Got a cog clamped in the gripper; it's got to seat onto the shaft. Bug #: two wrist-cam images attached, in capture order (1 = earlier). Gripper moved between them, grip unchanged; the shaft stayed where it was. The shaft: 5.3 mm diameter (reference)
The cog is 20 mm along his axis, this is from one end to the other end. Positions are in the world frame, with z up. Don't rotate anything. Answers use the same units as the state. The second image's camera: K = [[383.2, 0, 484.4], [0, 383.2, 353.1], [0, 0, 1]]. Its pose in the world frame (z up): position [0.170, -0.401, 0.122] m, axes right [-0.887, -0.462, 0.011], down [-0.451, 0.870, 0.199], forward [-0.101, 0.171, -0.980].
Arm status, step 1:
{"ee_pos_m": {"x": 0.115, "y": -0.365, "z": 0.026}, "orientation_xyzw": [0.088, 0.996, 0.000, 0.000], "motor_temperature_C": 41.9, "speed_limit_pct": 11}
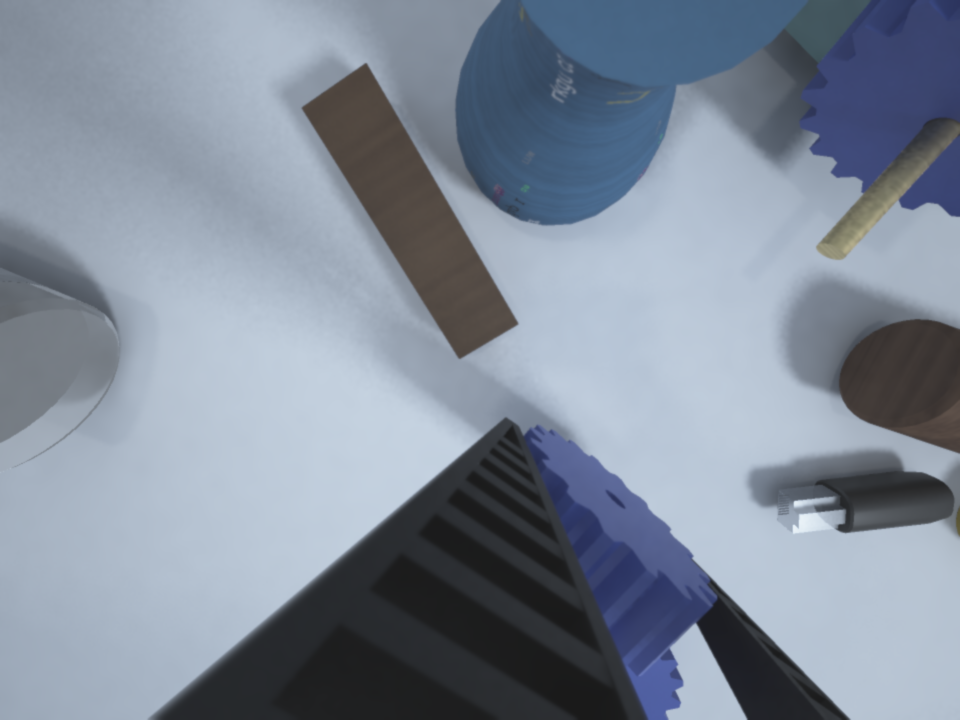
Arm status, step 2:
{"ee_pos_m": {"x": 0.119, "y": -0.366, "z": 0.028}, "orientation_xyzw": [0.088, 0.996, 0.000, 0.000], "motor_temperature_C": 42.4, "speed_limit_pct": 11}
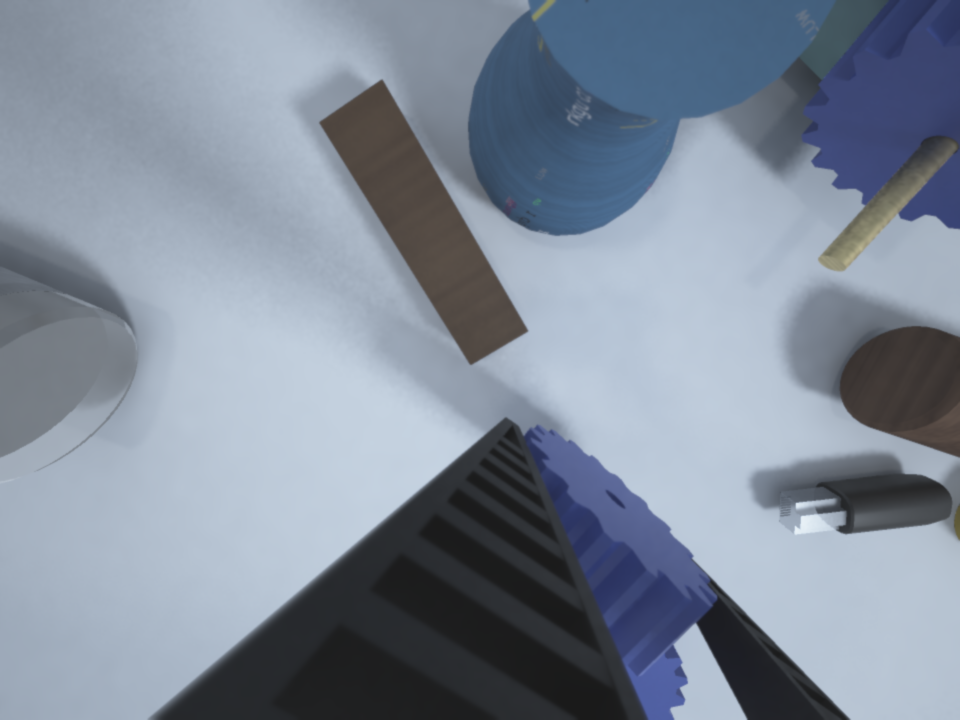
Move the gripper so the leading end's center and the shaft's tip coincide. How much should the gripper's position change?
{"x": -0.012, "y": -0.067, "z": 0.000}
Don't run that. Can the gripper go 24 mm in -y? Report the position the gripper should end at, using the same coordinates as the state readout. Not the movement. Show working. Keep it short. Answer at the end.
Now at {"x": 0.119, "y": -0.366, "z": 0.028}
Move by {"x": 0.000, "y": -0.024, "z": 0.000}
x: 0.119 + 0.000 = 0.119
y: -0.366 - 0.024 = -0.390
z: 0.028 + 0.000 = 0.028
So: {"x": 0.119, "y": -0.390, "z": 0.028}
